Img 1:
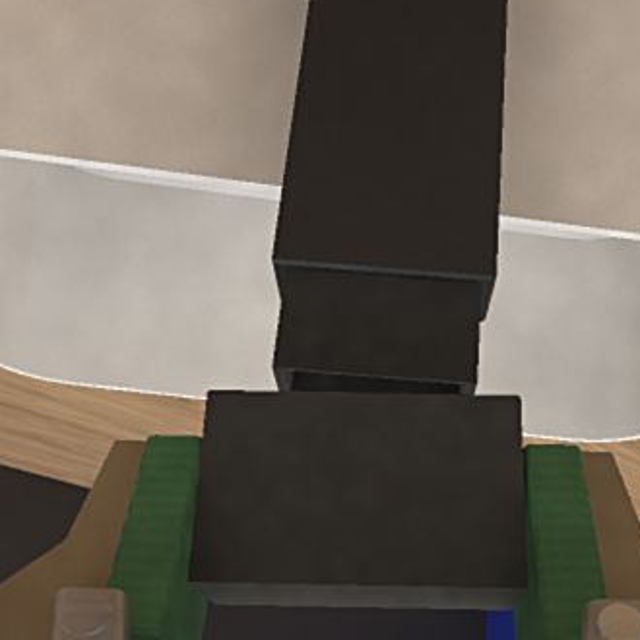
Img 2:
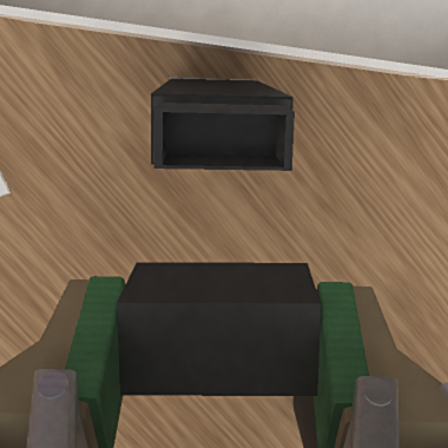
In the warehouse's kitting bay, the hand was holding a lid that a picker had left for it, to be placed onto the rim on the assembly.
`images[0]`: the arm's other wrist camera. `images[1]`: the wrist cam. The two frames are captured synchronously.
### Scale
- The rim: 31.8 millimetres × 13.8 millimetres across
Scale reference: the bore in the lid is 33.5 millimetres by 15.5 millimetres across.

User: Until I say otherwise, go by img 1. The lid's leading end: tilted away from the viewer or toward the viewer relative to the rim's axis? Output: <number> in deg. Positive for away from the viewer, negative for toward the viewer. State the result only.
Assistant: 0
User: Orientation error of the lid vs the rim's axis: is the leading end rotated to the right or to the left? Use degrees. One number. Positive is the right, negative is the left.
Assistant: -3
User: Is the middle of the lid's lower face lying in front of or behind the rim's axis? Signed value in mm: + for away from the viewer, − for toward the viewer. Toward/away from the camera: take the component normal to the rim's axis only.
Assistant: -33.2
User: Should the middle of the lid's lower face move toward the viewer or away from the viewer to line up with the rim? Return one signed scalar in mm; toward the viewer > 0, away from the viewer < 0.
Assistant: -33.2
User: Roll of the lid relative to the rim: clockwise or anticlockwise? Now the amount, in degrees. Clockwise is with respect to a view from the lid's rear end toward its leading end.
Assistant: anticlockwise, 1 degree
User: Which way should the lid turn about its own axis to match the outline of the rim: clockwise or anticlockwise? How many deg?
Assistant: clockwise, 1 degree
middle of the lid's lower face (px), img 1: (366, 415)
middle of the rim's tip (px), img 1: (374, 389)
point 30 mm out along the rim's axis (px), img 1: (356, 582)
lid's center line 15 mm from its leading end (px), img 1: (362, 538)
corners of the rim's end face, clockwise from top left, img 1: (271, 367), (477, 383), (469, 410), (279, 395)
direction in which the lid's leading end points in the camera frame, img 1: [0.02, -0.90, 0.43]
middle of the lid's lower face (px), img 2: (222, 302)
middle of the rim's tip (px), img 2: (224, 140)
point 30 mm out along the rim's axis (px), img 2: (230, 163)
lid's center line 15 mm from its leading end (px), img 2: (220, 333)
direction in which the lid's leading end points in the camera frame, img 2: [-0.01, -0.21, 0.98]
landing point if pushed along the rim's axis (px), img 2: (220, 277)
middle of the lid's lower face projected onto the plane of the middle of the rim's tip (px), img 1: (376, 307)
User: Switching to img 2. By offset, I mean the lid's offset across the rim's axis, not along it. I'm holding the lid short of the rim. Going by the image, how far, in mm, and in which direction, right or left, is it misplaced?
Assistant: 1.2 mm, left
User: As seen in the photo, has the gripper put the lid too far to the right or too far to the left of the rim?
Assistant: It has put it too far to the left.
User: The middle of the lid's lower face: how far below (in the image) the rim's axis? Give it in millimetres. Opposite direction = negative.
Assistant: 33.2
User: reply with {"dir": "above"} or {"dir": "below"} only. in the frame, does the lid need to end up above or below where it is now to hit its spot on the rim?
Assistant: {"dir": "above"}
